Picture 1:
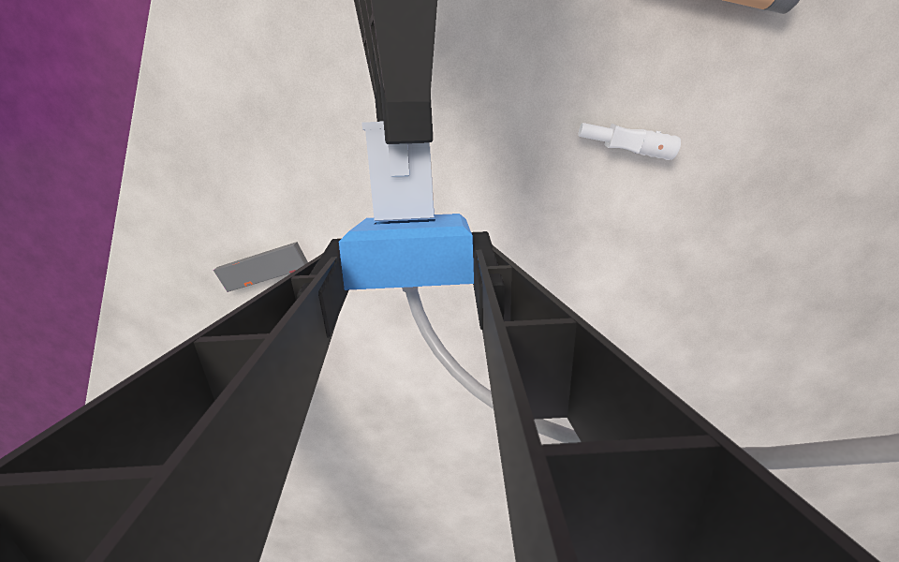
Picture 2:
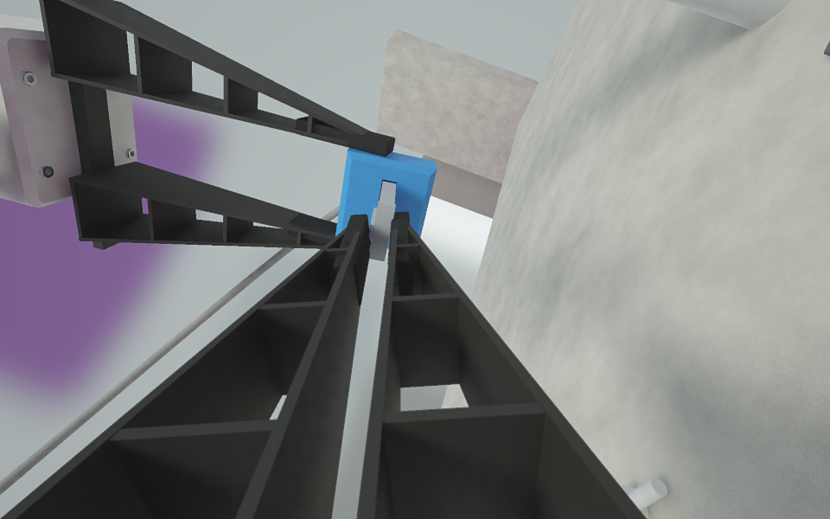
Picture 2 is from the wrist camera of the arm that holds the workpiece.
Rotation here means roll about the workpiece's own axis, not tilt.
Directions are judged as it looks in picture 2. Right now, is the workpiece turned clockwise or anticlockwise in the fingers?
Clockwise
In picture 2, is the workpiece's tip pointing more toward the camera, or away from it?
Away
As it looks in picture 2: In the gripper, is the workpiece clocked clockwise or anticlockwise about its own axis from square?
Clockwise
